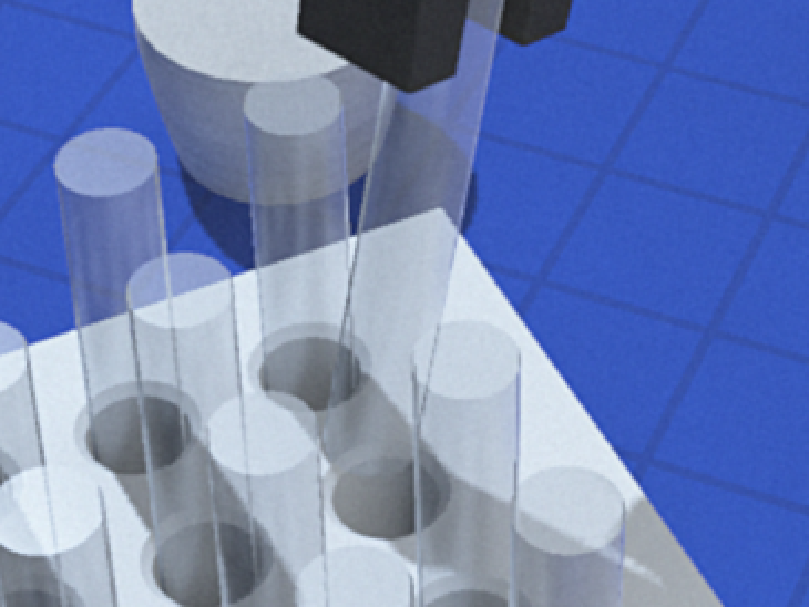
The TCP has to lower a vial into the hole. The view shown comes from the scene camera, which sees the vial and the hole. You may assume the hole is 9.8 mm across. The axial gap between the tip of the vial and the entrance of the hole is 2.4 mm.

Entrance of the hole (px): (385, 490)
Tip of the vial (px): (368, 451)
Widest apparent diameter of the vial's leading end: 85 px
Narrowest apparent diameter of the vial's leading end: 50 px
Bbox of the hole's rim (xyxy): [331, 449, 439, 531]
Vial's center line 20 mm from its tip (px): (402, 265)
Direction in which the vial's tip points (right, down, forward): [-0.18, 0.88, 0.43]
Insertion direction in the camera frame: [-0.01, 0.78, 0.62]
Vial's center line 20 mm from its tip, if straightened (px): (361, 293)
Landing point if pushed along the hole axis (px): (369, 469)
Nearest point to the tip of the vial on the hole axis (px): (384, 472)
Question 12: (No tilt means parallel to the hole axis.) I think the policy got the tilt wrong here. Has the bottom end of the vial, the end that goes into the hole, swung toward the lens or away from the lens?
toward
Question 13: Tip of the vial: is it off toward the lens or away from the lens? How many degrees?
Toward the lens, 11.9°
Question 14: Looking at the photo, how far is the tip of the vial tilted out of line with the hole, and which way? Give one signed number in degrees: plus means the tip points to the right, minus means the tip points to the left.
-10.5°
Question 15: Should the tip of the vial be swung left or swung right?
It should be swung right.
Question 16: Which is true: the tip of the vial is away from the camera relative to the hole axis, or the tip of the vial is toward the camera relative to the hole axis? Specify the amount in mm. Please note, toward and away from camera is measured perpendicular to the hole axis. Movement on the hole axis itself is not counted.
3 mm away
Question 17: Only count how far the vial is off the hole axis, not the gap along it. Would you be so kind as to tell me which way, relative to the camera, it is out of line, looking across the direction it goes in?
Away from the camera
